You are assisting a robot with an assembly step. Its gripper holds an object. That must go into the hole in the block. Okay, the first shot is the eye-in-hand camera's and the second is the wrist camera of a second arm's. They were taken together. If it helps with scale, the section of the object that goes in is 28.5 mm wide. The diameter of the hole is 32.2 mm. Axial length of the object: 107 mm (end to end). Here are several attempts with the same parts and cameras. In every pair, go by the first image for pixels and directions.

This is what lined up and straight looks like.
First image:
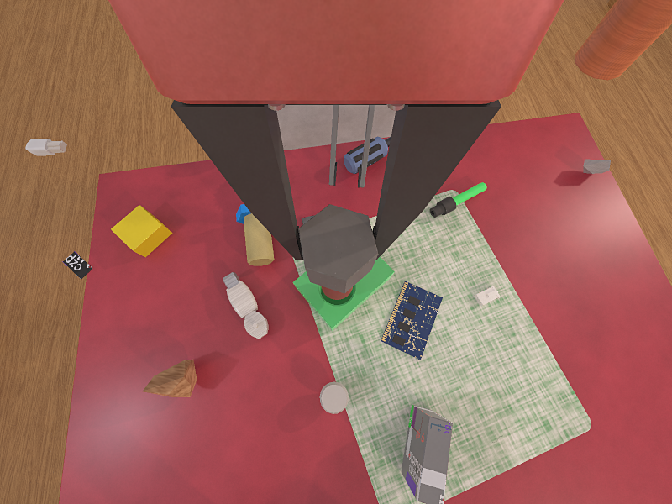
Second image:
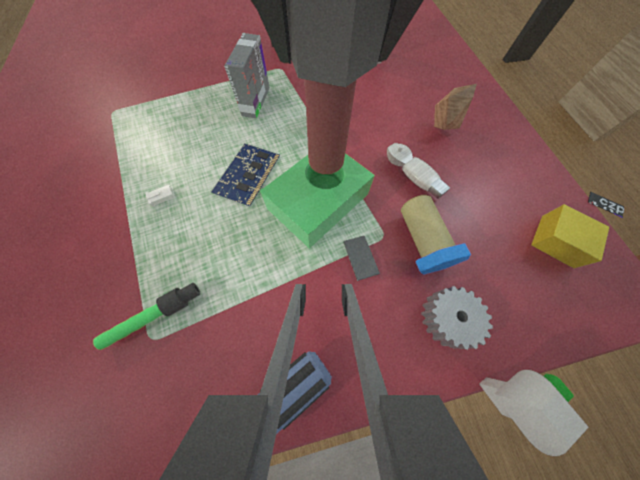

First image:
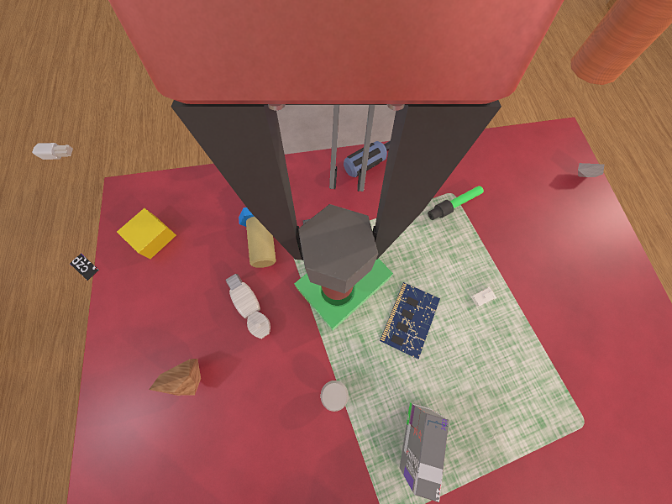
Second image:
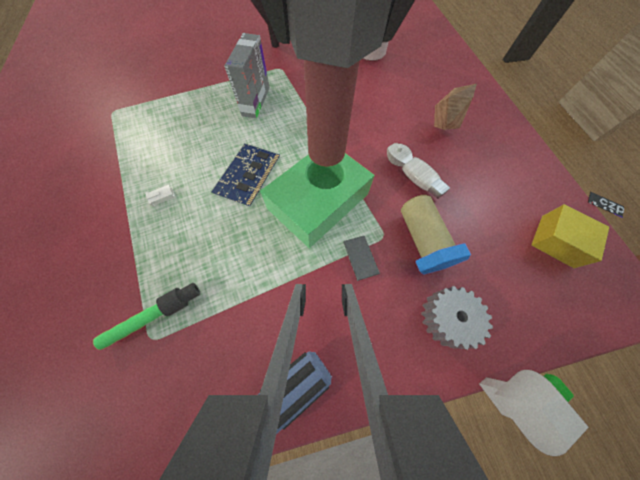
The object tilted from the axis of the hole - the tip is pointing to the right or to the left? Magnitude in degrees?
0°

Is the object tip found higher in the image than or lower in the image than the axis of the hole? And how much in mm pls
Lower, 0.6 mm

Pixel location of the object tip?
(337, 283)

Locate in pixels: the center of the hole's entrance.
(337, 288)

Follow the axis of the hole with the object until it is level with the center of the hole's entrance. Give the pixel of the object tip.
(337, 289)

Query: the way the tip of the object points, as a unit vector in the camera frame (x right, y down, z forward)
[0.00, 0.33, 0.94]

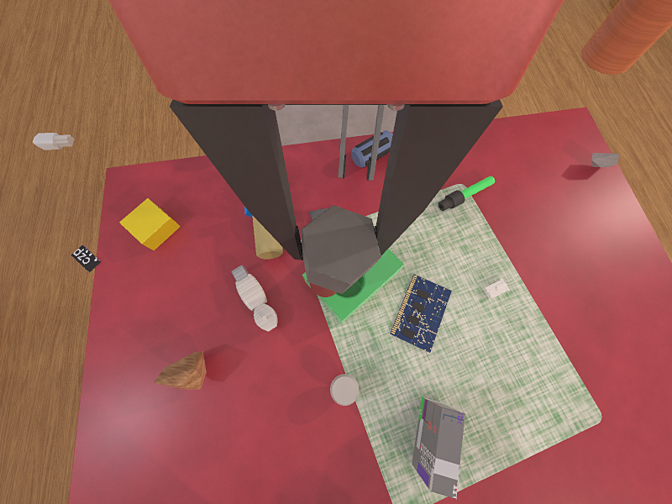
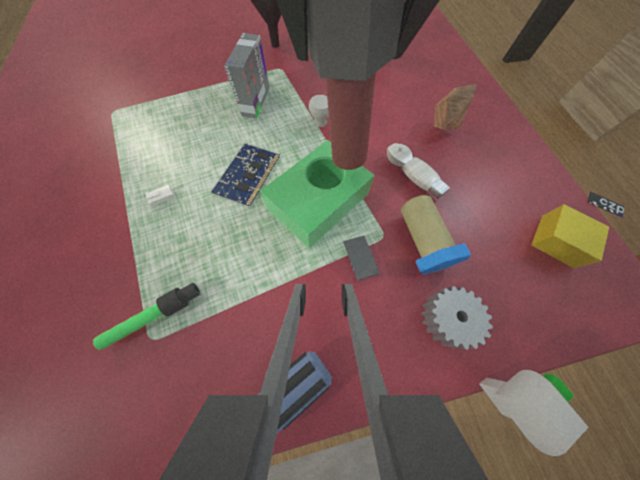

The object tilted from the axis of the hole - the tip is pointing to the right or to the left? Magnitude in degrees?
Left, 7°

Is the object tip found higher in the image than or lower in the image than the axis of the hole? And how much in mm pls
Lower, 4.4 mm

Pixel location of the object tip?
(325, 281)

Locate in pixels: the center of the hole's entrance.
(346, 279)

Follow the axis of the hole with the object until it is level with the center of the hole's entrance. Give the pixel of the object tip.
(325, 284)

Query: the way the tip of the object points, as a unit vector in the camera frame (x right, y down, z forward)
[-0.12, 0.30, 0.95]

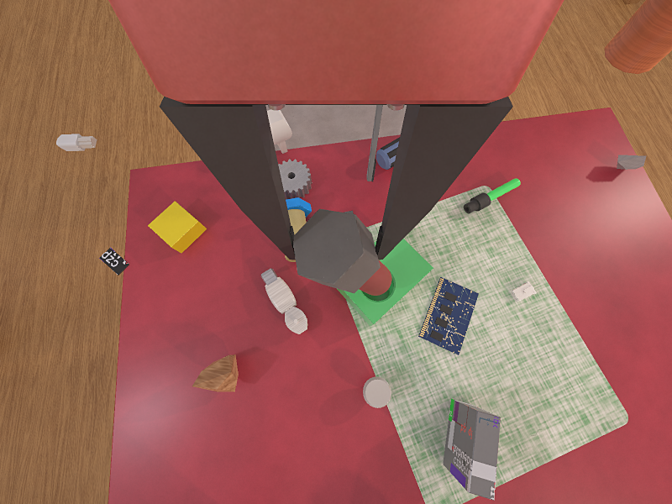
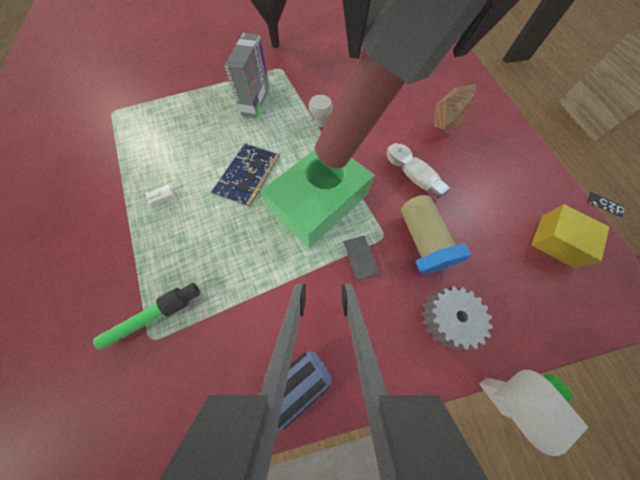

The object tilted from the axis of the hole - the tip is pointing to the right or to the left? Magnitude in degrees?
Right, 22°

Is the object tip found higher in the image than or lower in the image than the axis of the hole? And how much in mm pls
Lower, 0.5 mm

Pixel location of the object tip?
(375, 279)

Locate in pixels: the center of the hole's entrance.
(377, 283)

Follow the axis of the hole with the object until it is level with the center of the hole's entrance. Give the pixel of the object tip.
(372, 284)

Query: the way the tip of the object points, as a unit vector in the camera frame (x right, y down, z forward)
[0.37, 0.27, 0.89]

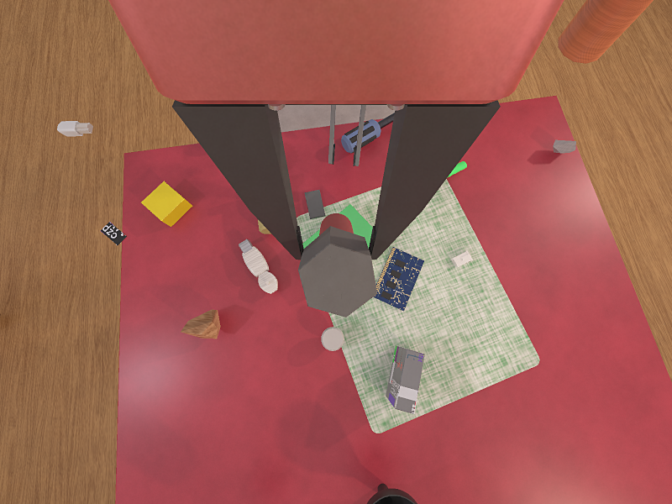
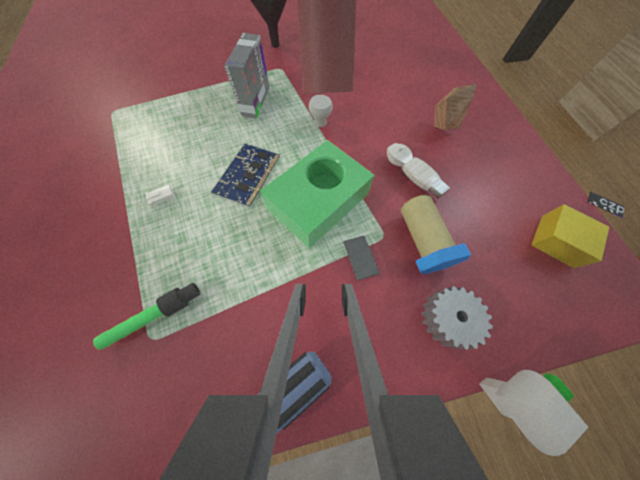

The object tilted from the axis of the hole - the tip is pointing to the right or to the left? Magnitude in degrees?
Left, 1°

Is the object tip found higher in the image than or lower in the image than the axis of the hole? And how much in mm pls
Higher, 2.5 mm

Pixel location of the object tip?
(336, 228)

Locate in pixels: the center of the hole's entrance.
(335, 251)

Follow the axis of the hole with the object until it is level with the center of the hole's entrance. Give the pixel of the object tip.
(336, 249)

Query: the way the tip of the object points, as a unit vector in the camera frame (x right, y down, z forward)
[-0.01, -0.34, 0.94]
